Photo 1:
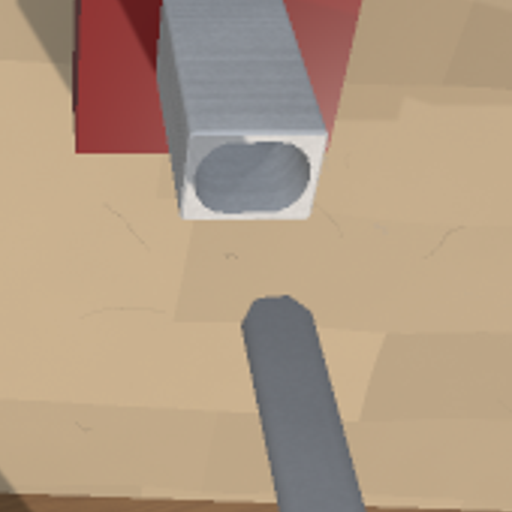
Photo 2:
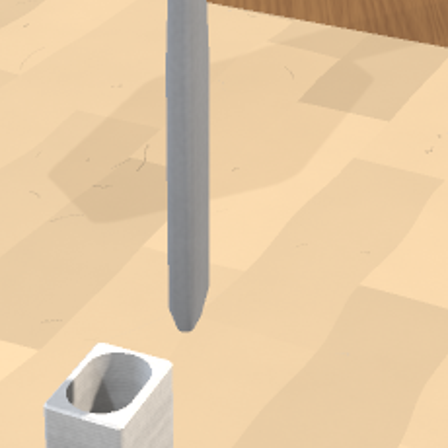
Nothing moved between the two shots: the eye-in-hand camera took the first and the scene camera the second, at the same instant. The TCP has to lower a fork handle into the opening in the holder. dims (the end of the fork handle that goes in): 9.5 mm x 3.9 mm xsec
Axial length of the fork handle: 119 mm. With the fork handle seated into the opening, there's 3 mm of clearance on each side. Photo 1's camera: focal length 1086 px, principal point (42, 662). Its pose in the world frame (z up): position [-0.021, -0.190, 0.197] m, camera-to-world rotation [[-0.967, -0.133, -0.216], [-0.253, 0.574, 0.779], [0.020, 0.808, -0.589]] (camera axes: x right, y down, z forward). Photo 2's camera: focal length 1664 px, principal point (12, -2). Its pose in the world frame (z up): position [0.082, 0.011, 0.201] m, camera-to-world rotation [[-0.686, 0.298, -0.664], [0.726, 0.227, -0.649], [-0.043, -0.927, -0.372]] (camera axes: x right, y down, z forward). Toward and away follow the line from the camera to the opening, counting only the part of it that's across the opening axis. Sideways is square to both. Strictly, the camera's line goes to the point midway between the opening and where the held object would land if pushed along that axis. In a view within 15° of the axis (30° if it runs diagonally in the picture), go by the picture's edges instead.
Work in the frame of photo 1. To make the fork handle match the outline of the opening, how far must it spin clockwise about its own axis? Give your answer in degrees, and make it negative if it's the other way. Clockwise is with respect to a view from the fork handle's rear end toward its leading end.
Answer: 6
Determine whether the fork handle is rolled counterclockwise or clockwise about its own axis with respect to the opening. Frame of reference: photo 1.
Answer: counterclockwise
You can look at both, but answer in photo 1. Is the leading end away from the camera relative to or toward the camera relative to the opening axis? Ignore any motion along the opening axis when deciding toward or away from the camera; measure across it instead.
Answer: away
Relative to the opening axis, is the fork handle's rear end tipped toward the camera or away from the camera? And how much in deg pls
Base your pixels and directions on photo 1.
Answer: 0 degrees
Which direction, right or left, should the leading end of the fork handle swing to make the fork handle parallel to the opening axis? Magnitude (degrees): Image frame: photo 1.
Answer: 0 degrees
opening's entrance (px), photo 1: (252, 178)
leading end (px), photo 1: (272, 304)
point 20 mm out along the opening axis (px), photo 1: (274, 267)
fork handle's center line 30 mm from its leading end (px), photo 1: (309, 458)
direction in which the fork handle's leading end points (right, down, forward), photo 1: [-0.02, -0.81, 0.59]
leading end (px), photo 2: (189, 321)
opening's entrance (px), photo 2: (109, 382)
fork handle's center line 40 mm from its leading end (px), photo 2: (187, 60)
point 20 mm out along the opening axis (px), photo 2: (106, 261)
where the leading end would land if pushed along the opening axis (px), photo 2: (189, 390)
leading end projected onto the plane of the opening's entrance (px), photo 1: (260, 253)
